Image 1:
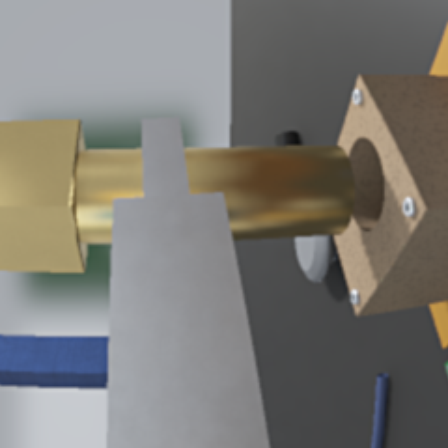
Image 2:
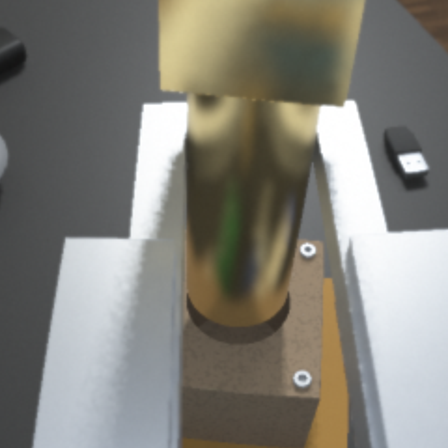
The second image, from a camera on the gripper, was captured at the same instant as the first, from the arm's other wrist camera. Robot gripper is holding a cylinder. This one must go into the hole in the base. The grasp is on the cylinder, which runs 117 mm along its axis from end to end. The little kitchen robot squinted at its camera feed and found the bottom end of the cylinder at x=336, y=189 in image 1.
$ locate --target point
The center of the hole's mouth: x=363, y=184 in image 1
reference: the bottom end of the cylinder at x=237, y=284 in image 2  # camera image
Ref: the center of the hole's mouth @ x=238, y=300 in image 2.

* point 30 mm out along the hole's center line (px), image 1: x=281, y=189
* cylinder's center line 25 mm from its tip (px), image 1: x=265, y=192
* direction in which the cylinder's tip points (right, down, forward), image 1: [1.00, -0.02, 0.00]
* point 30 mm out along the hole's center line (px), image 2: x=241, y=240
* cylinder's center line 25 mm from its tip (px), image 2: x=242, y=231
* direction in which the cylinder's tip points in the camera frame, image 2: [-0.05, 0.80, 0.60]
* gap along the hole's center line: 11 mm
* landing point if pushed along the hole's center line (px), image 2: x=236, y=303
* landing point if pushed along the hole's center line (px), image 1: x=364, y=188

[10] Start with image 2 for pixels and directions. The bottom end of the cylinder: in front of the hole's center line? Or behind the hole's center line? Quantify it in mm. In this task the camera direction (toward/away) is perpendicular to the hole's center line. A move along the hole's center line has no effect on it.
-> in front, 1 mm

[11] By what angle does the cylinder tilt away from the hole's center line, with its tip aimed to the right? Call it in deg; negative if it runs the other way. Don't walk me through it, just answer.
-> -1

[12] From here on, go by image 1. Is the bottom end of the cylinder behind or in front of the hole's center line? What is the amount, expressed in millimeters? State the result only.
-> 0 mm

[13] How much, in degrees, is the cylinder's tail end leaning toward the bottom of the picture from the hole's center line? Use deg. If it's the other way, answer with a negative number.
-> -1

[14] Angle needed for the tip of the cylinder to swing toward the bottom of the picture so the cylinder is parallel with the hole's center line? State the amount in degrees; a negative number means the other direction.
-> -1
